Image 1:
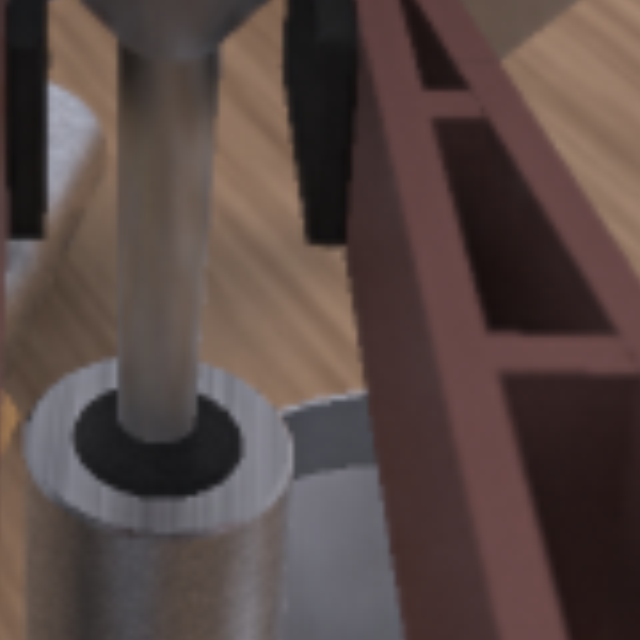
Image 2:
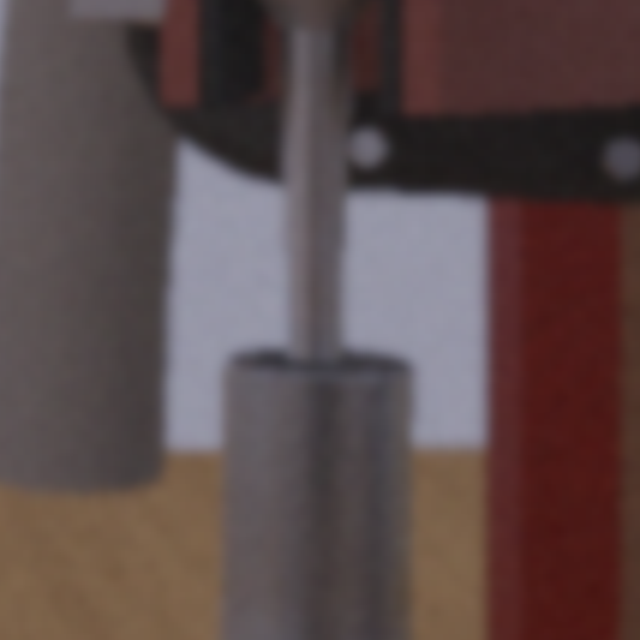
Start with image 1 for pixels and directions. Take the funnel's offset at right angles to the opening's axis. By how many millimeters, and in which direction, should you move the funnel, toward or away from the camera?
2 mm toward the camera
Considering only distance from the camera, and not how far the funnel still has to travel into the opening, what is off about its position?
It is too far from the camera
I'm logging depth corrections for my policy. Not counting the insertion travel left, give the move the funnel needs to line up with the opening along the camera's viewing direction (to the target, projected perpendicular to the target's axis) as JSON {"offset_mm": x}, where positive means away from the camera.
{"offset_mm": -2}
